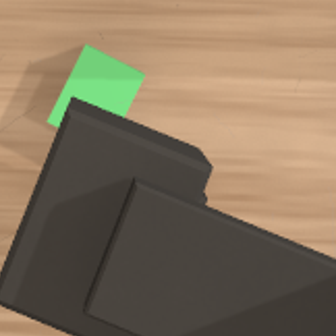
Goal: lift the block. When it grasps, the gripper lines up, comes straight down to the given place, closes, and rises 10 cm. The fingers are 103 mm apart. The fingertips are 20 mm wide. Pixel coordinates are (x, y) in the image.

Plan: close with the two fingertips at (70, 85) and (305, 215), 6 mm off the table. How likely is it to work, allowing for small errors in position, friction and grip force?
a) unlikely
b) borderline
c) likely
b
